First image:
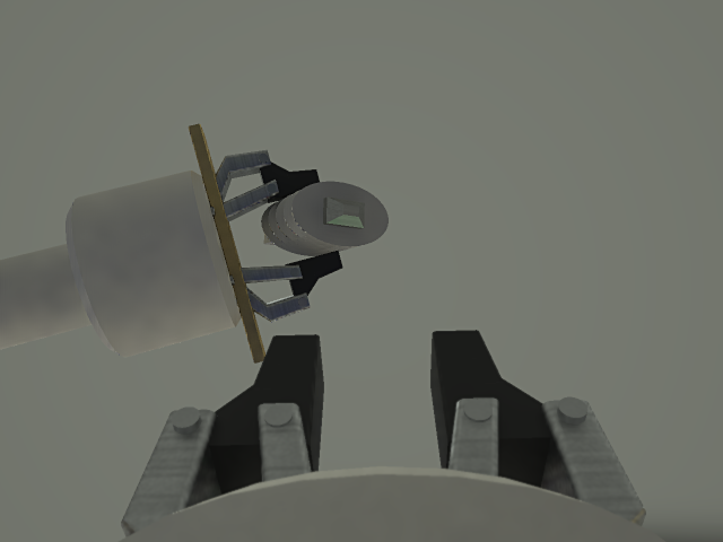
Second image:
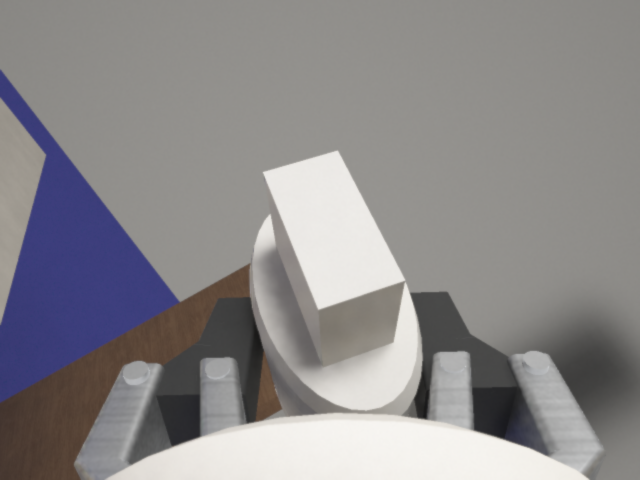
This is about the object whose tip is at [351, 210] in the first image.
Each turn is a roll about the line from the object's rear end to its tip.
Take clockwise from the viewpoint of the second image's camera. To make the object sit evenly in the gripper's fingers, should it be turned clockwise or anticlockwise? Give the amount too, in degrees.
Clockwise, 19 deg
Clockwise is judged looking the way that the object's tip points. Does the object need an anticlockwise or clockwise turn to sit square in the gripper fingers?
Clockwise
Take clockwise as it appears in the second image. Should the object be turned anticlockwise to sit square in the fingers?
No
